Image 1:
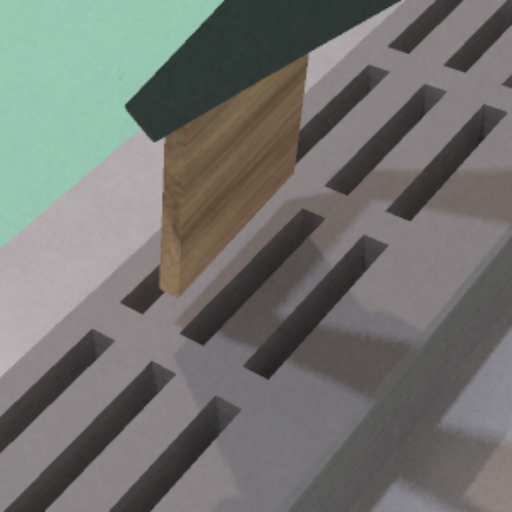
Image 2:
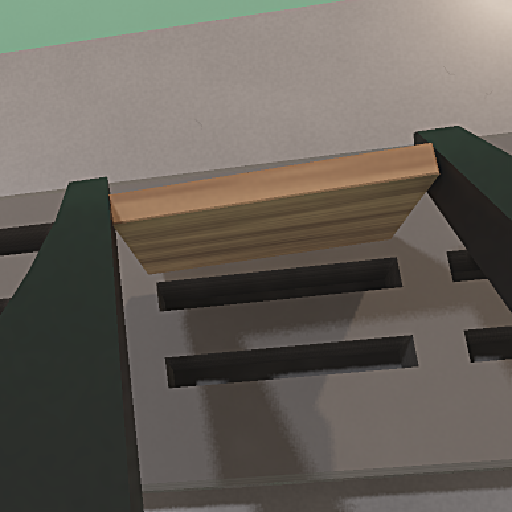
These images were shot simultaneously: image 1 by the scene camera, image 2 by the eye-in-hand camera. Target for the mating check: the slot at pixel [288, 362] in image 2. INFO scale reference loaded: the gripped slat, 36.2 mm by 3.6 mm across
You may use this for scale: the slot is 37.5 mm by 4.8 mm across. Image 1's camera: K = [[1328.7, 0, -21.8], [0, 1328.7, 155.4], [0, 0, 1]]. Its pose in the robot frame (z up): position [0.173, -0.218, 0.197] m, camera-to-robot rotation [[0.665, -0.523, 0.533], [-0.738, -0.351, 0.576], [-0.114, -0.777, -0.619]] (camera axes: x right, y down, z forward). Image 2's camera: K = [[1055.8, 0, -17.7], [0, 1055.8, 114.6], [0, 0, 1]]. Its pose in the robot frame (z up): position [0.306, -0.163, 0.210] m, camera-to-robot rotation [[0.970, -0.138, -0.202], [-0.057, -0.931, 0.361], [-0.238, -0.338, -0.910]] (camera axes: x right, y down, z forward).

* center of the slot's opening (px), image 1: (318, 303)
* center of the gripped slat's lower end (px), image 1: (229, 229)
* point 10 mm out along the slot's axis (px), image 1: (321, 258)
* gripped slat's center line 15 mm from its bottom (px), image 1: (235, 162)
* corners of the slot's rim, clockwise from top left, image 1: (363, 234), (389, 245), (268, 380), (242, 366)
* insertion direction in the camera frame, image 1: [0.11, 0.78, 0.62]
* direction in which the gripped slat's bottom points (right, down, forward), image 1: [0.07, 0.75, 0.66]
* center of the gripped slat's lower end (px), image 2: (264, 246)
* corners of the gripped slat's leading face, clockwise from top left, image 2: (144, 252), (385, 216), (390, 239), (148, 274)
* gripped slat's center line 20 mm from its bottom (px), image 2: (265, 223)
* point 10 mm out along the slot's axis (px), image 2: (290, 353)
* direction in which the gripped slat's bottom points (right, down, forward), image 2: [0.24, 0.27, 0.93]
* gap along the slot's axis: 9 mm
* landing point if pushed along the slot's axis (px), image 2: (264, 258)
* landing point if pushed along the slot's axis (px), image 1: (229, 267)
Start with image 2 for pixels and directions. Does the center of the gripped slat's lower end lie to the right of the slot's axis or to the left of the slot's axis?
left
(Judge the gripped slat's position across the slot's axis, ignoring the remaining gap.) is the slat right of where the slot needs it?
no
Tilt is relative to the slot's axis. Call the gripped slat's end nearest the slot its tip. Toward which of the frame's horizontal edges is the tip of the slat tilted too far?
Toward the top edge
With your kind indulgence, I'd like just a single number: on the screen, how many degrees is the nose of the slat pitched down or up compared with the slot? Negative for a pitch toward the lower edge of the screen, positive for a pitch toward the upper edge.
+4°
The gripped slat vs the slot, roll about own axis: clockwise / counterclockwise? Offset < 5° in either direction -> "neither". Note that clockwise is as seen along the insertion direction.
neither
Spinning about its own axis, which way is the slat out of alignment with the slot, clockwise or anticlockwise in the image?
It's out anticlockwise.
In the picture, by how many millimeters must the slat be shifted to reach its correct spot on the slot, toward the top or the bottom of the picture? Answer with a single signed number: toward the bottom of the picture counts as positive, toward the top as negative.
+16 mm
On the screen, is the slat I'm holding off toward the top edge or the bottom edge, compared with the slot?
top
